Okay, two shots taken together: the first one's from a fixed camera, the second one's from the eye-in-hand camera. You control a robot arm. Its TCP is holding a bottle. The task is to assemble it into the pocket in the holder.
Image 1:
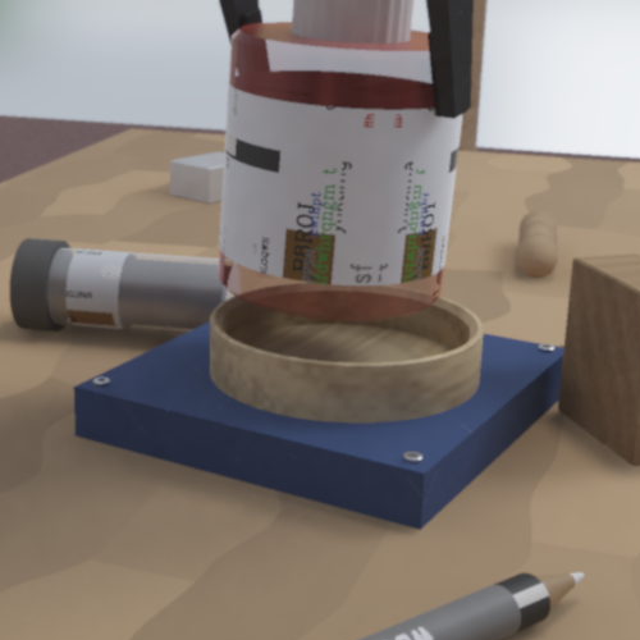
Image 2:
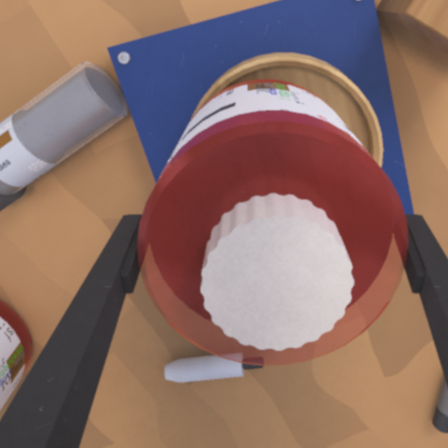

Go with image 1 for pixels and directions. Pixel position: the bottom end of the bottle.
(328, 287)
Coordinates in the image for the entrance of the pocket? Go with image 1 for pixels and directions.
(345, 319)
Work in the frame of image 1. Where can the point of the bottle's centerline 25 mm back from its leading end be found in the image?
(335, 202)
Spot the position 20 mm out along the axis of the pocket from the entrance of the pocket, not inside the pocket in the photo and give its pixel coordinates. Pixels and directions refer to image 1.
(348, 250)
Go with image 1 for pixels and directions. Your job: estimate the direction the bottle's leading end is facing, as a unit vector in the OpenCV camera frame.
[-0.05, 0.94, 0.34]
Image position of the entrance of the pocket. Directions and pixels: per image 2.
(283, 157)
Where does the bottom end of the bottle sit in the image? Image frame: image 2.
(265, 163)
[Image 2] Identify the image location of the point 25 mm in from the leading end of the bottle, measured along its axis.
(267, 187)
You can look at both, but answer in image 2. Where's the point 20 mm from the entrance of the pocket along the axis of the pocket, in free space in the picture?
(285, 175)
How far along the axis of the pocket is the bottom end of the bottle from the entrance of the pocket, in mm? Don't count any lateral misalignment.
7.8 mm
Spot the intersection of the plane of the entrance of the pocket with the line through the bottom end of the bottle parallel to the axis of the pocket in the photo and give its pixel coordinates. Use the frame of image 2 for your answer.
(265, 157)
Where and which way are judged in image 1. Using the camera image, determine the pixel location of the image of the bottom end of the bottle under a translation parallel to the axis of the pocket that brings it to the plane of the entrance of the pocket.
(327, 313)
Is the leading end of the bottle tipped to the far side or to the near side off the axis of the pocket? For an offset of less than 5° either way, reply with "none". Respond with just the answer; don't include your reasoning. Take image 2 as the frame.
none
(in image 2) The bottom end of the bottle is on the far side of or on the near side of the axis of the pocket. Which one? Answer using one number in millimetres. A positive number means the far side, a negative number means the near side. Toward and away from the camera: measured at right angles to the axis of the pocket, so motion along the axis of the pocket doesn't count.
-0.2
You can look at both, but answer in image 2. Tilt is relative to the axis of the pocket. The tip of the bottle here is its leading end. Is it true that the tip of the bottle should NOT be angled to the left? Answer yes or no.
yes
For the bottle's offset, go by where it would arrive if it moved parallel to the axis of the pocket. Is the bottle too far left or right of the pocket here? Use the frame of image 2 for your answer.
left
